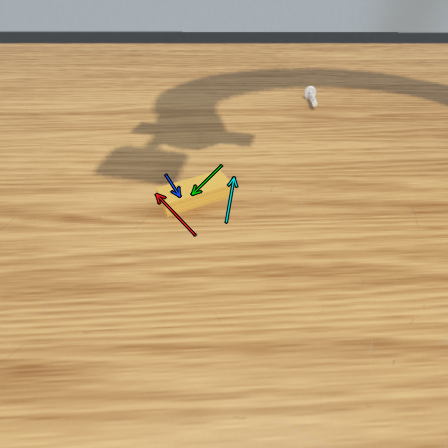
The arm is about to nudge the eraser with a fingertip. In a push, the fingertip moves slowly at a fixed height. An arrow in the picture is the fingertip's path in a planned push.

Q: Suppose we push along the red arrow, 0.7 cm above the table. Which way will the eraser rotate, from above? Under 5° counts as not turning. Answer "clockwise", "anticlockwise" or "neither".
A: clockwise
